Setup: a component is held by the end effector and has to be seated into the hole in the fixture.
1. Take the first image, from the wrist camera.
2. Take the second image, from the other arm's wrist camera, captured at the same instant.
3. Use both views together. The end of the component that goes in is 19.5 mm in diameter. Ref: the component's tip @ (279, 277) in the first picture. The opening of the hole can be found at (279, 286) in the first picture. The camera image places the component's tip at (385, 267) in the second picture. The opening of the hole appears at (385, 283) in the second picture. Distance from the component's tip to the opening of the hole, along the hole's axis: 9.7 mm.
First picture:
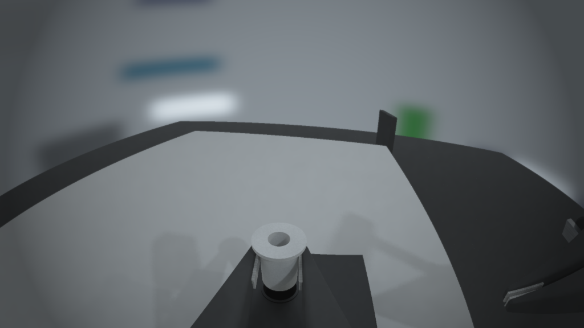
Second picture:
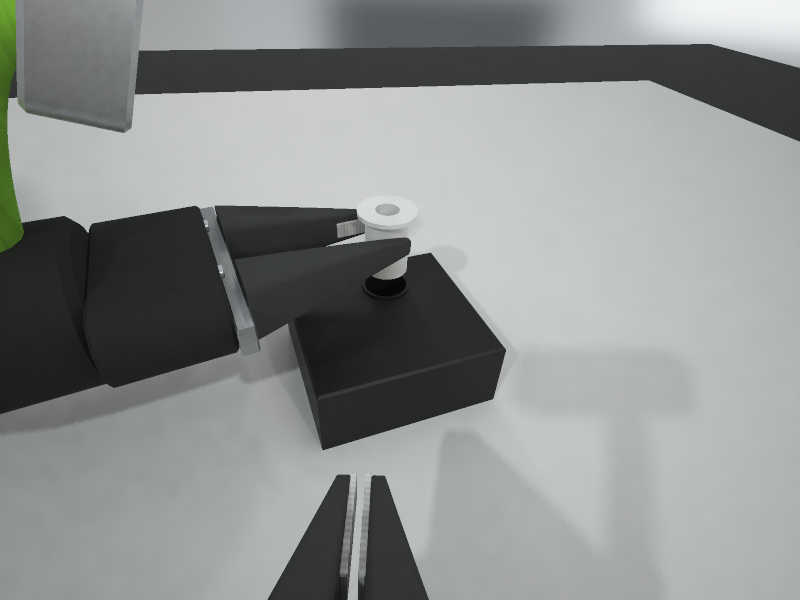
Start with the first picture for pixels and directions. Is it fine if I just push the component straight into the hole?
Yes. It's lined up and straight, so push it straight in.
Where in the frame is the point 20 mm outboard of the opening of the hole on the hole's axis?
(279, 265)
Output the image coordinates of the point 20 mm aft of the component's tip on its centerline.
(279, 253)
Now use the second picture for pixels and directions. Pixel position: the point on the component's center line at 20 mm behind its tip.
(386, 230)
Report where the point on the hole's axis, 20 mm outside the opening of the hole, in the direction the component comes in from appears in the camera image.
(386, 248)
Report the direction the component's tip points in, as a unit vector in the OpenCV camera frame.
[-0.03, 0.79, 0.62]
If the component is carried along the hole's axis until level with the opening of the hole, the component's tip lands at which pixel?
(385, 283)
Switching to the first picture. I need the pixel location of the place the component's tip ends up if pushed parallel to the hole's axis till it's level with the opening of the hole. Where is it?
(279, 286)
